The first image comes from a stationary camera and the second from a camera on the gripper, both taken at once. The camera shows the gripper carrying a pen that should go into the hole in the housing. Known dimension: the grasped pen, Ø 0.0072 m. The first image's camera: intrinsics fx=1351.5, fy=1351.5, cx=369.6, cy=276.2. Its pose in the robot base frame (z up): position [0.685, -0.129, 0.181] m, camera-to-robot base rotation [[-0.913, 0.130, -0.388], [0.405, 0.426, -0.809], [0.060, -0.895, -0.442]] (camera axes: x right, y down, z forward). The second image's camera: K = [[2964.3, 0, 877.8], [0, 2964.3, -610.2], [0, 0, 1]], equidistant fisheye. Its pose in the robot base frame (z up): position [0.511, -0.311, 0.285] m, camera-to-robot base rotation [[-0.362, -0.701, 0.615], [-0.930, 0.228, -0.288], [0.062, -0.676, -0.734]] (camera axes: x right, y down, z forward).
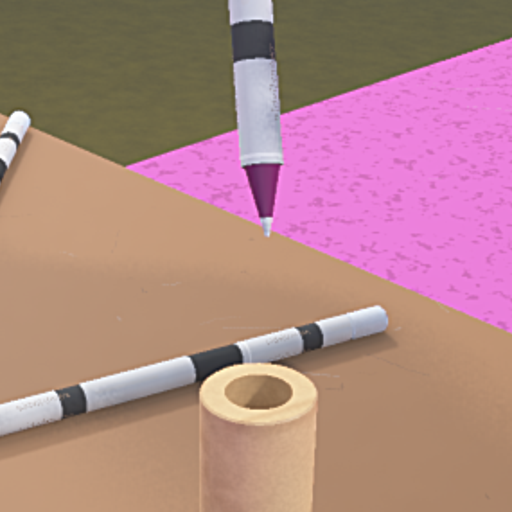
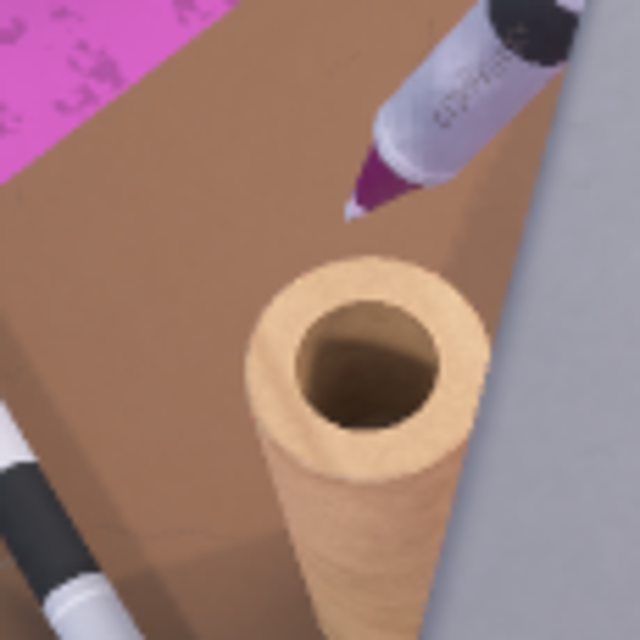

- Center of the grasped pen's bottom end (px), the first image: [267, 236]
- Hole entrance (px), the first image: [258, 391]
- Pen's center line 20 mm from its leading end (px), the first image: [258, 117]
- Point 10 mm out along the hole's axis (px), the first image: [260, 341]
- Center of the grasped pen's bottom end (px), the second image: [348, 215]
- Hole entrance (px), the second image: [366, 365]
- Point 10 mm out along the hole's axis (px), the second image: [356, 315]
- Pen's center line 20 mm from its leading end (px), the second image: [470, 86]
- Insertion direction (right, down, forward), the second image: [-0.06, 0.68, 0.73]
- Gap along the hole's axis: 29.6 mm
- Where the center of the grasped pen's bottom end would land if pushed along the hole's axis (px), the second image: [380, 373]
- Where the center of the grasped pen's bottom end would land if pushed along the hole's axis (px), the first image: [262, 388]

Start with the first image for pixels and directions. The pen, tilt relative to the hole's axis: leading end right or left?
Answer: Right

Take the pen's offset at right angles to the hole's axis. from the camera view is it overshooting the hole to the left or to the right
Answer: to the right

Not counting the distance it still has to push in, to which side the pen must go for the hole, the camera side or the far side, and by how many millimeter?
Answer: To the camera side, 1.2 mm.

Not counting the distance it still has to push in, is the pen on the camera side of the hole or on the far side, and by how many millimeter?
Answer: On the far side, 1.2 mm.

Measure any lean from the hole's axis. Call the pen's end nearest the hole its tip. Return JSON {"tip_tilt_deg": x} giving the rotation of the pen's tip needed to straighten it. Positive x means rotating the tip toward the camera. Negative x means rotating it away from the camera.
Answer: {"tip_tilt_deg": -30}

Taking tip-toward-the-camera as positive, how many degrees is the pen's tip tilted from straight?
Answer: 30 degrees
